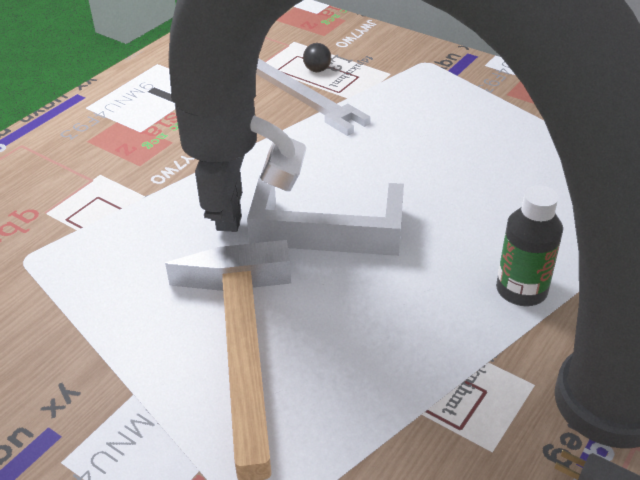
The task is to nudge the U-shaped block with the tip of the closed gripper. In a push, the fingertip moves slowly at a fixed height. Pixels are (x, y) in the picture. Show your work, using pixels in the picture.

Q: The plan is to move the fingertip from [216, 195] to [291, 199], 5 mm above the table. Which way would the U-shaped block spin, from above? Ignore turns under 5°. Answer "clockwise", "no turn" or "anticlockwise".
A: Center of mass: [325, 222]
Looking along the push, its line passes 47 mm left of the center of mass.
Pushing on the left turns it clockwise.
Answer: clockwise
